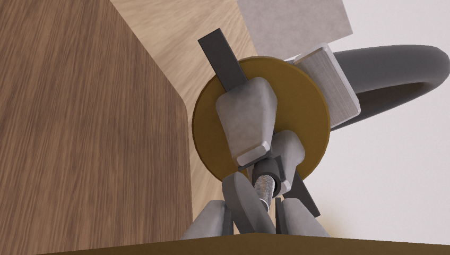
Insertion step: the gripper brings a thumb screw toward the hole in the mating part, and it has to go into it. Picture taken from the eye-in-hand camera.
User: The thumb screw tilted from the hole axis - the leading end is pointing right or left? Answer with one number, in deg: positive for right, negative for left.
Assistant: 6

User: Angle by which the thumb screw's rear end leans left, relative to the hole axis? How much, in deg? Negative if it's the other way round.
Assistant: 6

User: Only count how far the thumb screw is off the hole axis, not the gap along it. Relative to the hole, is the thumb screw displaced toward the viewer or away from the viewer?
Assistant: Toward the viewer

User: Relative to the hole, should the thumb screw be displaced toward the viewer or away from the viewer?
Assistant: Away from the viewer
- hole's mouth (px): x=267, y=185
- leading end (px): x=265, y=183
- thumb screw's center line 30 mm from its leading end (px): x=254, y=219
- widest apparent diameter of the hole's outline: 21 px
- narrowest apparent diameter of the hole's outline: 20 px
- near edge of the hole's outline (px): x=266, y=175
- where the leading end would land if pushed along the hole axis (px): x=265, y=176
